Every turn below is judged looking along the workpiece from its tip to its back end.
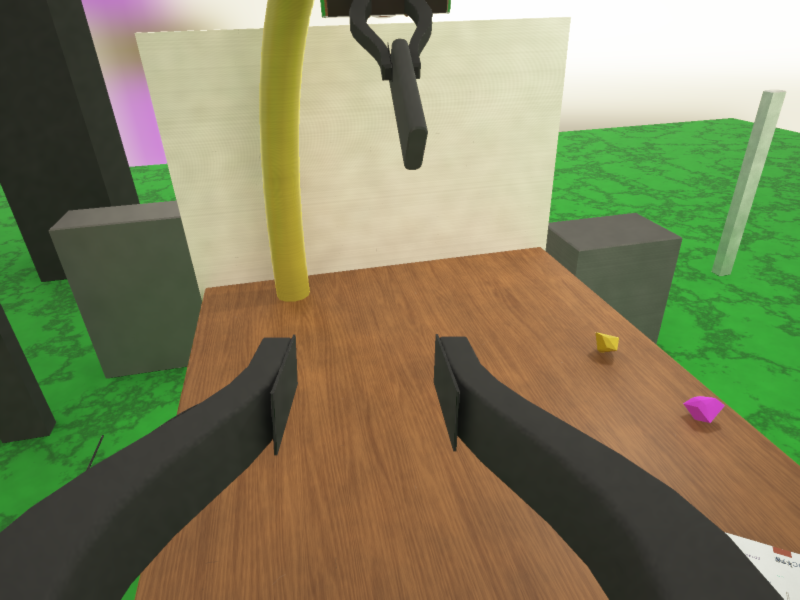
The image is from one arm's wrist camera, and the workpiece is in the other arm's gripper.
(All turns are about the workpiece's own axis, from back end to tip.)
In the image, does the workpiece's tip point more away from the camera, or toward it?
Toward
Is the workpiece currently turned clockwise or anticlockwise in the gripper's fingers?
Clockwise
